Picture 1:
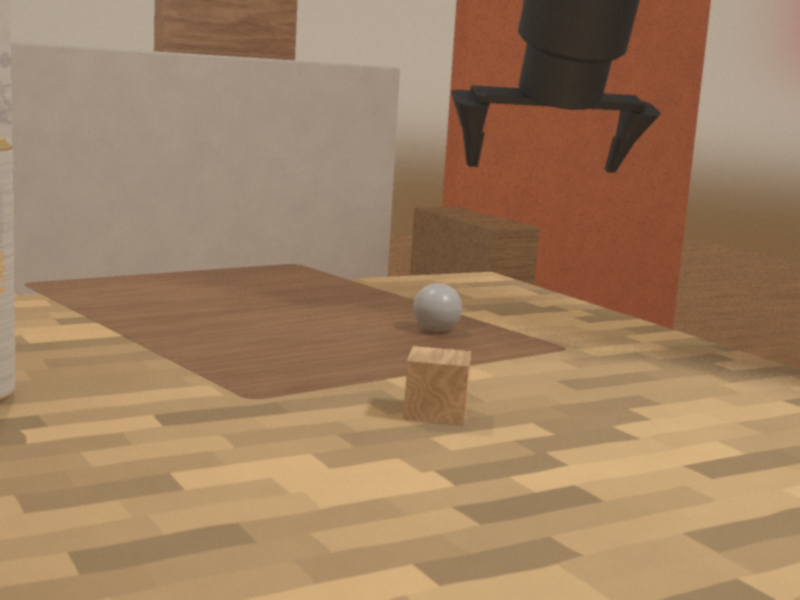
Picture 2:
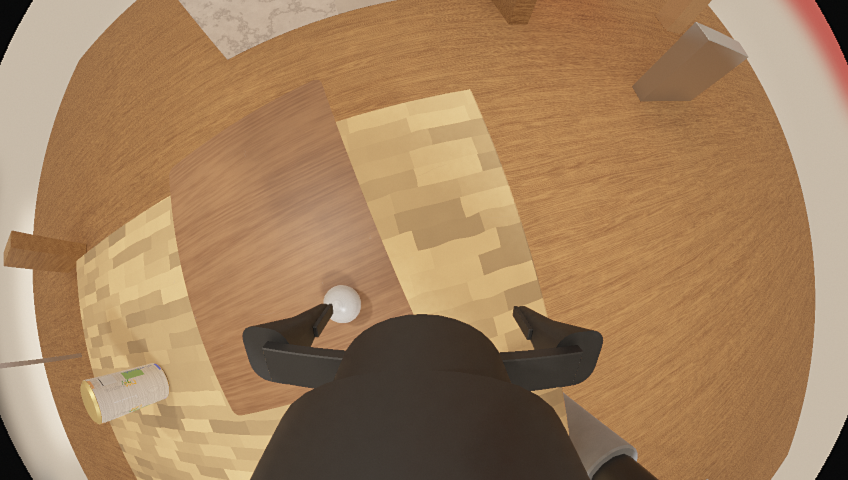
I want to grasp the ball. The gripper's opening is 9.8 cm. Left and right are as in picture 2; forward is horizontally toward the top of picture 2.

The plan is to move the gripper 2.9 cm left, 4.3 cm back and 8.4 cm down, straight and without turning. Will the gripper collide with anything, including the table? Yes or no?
No
